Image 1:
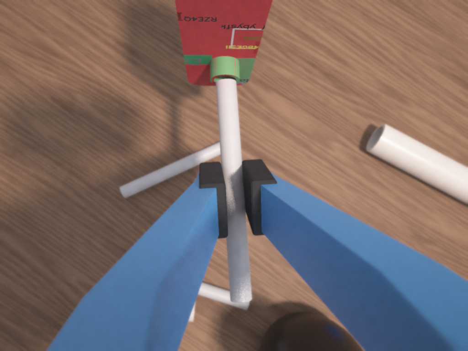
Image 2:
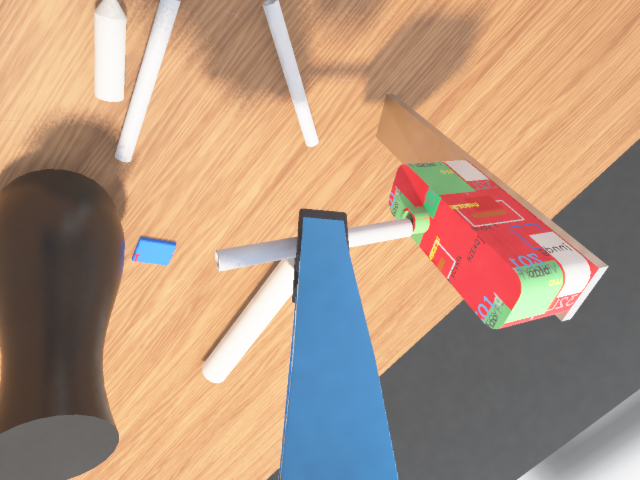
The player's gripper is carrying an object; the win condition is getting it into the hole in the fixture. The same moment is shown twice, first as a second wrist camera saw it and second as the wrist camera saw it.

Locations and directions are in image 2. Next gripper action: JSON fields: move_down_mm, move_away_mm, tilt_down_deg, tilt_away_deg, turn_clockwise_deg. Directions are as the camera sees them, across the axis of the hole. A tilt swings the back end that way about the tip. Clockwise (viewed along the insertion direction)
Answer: {"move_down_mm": -2.6, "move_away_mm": 2.8, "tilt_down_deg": -2, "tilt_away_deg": -2, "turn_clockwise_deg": 0}
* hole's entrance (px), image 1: (224, 80)
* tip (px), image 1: (225, 82)
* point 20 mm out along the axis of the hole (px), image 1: (225, 128)
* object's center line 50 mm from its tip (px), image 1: (234, 210)
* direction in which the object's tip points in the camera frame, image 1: [-0.07, -0.99, 0.10]
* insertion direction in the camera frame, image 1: [-0.02, -0.99, 0.10]
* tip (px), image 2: (407, 227)
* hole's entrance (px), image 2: (407, 221)
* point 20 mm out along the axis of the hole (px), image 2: (368, 226)
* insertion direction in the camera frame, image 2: [0.91, -0.12, 0.39]
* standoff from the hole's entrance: 2 mm
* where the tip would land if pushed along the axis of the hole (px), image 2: (412, 226)
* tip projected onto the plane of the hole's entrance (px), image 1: (225, 76)
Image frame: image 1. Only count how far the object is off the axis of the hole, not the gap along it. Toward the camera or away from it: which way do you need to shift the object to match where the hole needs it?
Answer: Away
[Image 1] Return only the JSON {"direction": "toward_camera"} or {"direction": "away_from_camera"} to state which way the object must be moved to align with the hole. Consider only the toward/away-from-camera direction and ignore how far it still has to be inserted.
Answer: {"direction": "away_from_camera"}
